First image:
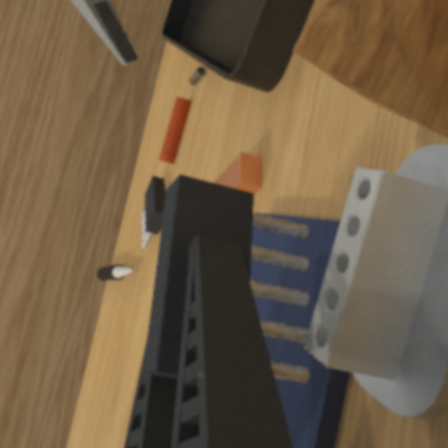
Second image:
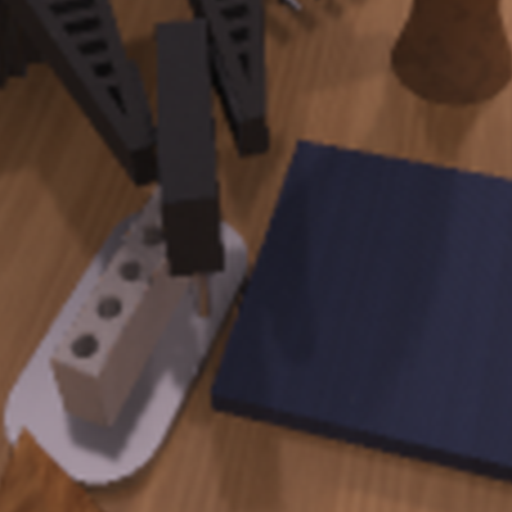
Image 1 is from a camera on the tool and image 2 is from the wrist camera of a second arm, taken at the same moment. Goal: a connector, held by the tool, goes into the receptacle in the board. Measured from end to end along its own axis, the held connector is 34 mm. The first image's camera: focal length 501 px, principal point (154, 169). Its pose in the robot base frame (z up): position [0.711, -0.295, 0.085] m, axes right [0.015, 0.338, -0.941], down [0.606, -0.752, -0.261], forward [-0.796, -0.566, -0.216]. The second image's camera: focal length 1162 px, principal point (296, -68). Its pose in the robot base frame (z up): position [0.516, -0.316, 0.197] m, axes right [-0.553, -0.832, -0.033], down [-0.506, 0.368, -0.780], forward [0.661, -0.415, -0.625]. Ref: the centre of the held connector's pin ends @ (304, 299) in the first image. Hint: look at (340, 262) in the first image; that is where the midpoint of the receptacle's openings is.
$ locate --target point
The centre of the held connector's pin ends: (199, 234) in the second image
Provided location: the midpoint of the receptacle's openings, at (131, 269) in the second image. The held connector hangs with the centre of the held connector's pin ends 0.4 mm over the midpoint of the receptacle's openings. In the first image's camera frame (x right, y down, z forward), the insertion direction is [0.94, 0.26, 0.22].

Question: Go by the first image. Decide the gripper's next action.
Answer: Turn the connector 28° clockwise, as seen from its tail end. Shift the connector 9.4 mm toward the top of the picture and 10.0 mm toward the viewer. Then slide it straight in.

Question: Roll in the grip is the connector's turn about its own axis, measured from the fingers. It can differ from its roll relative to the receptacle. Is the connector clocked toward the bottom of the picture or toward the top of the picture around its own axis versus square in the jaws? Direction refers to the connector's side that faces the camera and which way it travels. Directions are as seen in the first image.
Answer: down

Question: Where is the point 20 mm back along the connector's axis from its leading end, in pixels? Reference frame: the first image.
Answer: (223, 281)

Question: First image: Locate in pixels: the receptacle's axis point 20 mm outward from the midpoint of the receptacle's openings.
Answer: (254, 240)

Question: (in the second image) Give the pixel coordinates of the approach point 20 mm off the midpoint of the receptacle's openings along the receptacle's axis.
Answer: (116, 197)

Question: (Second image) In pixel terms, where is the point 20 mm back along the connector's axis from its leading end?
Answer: (191, 160)

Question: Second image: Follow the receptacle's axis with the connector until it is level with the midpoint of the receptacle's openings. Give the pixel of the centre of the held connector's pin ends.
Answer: (199, 235)

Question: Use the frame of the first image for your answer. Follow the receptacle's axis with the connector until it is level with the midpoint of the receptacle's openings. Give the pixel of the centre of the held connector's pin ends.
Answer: (306, 299)
